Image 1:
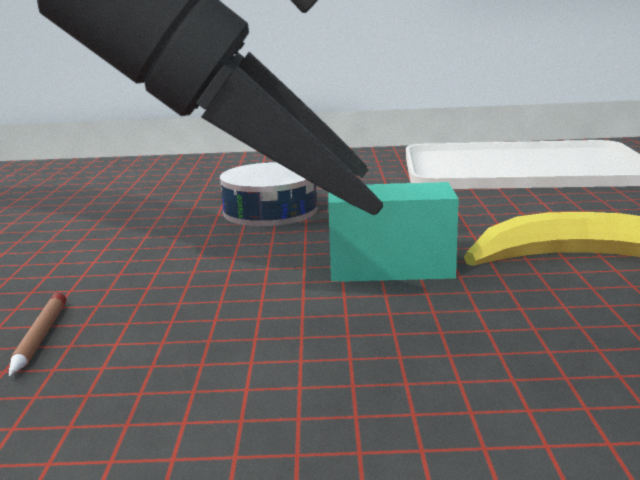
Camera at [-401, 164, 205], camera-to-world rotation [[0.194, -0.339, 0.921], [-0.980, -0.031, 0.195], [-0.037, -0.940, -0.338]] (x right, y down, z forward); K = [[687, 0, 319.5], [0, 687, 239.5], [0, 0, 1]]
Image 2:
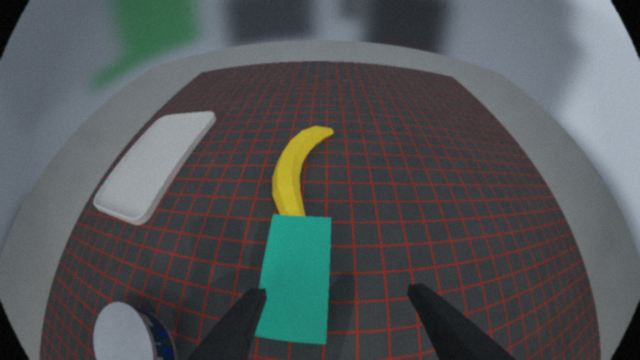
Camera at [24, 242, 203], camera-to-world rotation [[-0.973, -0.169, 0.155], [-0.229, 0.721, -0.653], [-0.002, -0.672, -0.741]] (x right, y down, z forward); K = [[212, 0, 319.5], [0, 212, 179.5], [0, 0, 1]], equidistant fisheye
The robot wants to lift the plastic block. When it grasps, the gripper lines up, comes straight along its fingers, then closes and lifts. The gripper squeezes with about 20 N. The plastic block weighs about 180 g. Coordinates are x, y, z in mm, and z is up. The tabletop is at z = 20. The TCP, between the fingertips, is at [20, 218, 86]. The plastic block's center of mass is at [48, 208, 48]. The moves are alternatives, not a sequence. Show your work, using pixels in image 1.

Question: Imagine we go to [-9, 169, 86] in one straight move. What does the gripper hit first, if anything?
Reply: Path of the gripper's tip: [371, 189] to [448, 203]
Height above the table: 66 mm to 66 mm
Nothing is in the way.
Answer: Nothing

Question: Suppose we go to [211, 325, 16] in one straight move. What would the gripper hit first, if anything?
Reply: Path of the gripper's tip: [371, 189] to [286, 203]
Height above the table: 66 mm to -4 mm
After 51 mm, a finger hits the plastic block at [353, 205].
Answer: The plastic block

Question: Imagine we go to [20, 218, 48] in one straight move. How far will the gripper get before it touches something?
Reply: Path of the gripper's tip: [371, 189] to [372, 245]
Height above the table: 66 mm to 28 mm
After 7 mm, a finger hits the plastic block at [362, 187].
Answer: About 7 mm
